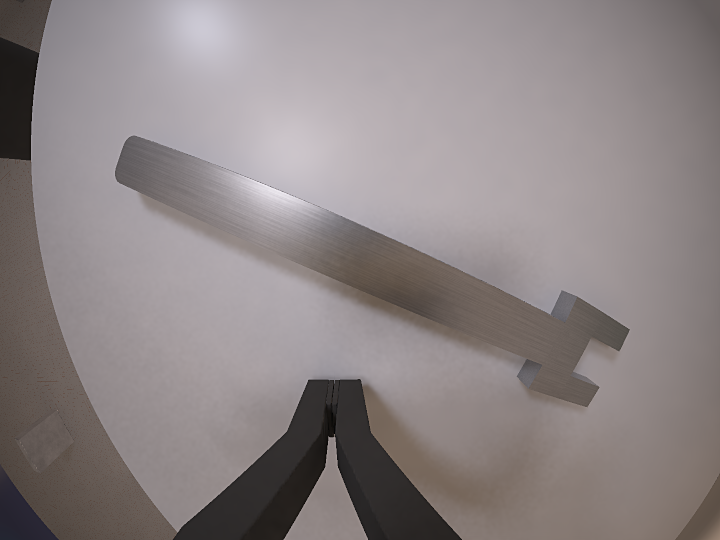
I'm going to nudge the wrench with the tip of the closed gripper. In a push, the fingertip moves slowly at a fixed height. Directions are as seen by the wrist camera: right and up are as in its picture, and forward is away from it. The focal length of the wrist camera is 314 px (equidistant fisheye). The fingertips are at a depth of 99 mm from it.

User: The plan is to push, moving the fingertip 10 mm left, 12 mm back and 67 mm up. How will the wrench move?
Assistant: It slides, and turns clockwise by about 15° (seen from above).
